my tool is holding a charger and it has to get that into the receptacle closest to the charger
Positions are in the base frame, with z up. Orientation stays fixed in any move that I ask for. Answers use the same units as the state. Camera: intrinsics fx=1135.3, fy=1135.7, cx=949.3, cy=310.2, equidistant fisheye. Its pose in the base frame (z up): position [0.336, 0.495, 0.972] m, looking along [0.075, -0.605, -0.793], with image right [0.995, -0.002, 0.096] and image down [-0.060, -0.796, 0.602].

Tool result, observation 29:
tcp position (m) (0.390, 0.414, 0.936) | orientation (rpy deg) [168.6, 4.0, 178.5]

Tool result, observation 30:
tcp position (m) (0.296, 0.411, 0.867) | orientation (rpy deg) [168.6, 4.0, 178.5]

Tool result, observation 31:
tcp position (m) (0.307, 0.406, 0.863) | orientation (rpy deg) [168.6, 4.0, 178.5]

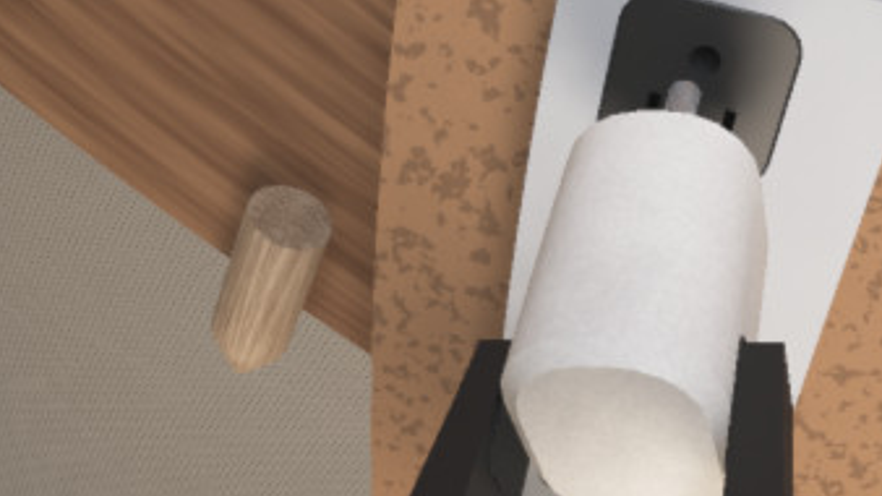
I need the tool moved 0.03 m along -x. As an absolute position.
(0.277, 0.406, 0.863)

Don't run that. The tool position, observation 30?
(0.296, 0.411, 0.867)

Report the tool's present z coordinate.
0.863 m
